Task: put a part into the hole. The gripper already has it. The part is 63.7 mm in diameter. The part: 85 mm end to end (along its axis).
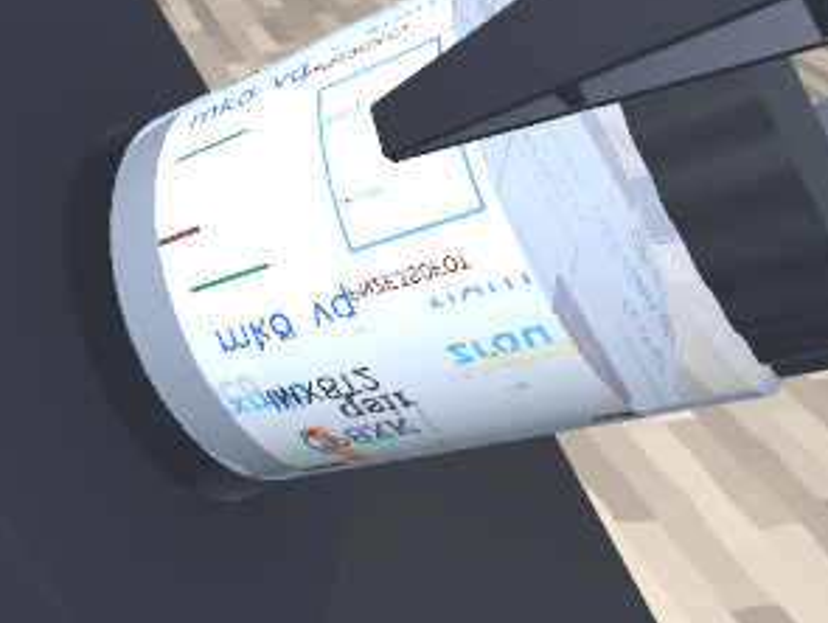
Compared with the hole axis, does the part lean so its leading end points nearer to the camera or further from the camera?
Further

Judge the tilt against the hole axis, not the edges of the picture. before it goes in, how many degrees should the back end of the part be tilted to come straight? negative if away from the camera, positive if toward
-4°

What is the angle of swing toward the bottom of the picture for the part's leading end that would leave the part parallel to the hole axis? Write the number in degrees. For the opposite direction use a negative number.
0

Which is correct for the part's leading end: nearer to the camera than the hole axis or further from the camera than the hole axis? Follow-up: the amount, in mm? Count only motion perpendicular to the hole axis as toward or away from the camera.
0.0 mm
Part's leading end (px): (228, 288)
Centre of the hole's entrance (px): (194, 299)
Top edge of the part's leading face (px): (173, 127)
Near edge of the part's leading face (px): (125, 322)
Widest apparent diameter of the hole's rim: 391 px
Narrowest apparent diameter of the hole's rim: 204 px
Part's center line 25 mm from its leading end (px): (355, 247)
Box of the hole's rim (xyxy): [65, 122, 297, 499]
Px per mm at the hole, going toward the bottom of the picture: 5.8
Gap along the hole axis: 7.3 mm
